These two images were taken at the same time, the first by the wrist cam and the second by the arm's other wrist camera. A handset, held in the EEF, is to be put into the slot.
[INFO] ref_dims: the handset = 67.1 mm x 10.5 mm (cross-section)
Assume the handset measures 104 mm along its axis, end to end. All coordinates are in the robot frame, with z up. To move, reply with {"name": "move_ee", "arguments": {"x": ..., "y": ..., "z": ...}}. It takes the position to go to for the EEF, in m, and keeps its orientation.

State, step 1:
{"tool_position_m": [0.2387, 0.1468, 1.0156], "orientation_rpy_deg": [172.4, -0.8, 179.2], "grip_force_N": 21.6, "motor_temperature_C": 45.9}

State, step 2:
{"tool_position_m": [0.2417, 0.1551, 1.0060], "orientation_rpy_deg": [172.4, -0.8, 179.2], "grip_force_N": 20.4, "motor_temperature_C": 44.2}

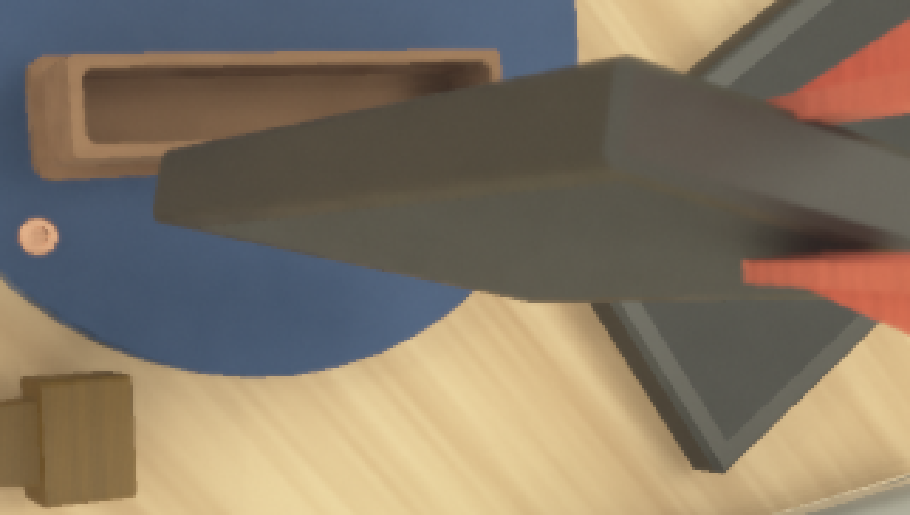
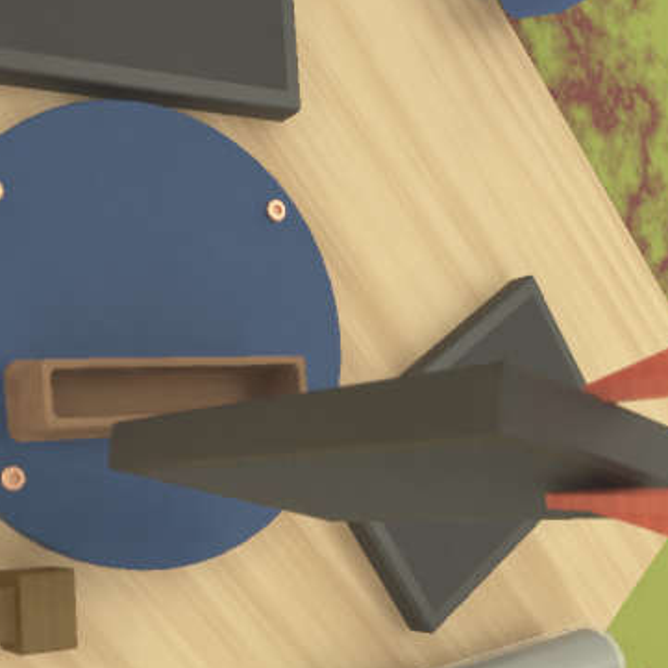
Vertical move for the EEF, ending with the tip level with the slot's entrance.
{"name": "move_ee", "arguments": {"x": 0.2417, "y": 0.1551, "z": 0.9913}}

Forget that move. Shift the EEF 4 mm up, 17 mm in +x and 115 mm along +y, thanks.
{"name": "move_ee", "arguments": {"x": 0.2587, "y": 0.2701, "z": 1.0100}}

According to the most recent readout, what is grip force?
20.4 N

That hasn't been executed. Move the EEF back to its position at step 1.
{"name": "move_ee", "arguments": {"x": 0.2387, "y": 0.1468, "z": 1.0156}}
